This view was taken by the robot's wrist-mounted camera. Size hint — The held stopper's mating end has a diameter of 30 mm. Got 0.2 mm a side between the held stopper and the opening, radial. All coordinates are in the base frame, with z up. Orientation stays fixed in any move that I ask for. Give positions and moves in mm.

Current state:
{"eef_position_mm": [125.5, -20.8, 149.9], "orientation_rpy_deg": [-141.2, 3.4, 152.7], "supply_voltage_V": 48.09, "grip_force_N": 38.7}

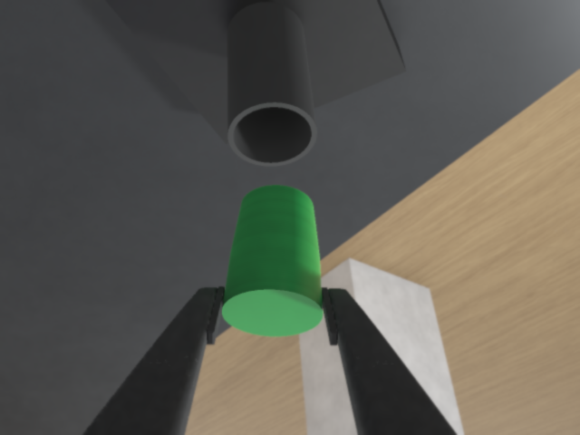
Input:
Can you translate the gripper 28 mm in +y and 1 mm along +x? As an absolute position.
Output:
[126.5, 7.2, 149.9]
